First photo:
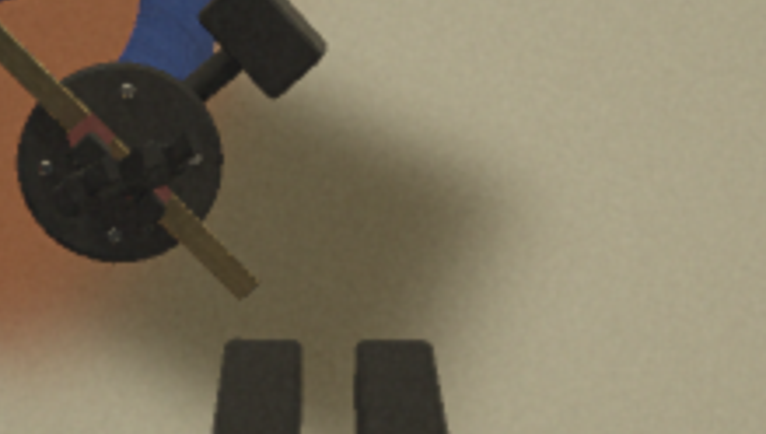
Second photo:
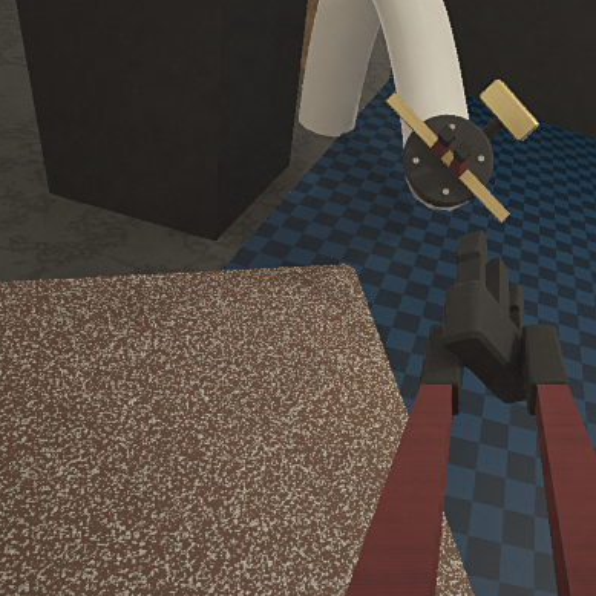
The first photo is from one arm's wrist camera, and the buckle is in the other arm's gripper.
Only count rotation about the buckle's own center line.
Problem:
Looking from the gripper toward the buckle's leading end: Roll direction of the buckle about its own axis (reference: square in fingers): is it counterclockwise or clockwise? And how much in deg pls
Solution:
25° counterclockwise
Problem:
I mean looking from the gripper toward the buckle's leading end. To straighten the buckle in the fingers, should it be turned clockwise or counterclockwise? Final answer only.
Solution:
clockwise
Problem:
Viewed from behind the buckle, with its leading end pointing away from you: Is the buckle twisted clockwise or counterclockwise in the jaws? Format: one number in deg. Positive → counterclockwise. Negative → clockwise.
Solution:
25
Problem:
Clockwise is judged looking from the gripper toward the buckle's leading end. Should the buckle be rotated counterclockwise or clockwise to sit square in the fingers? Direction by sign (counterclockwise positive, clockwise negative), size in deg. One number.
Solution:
-25
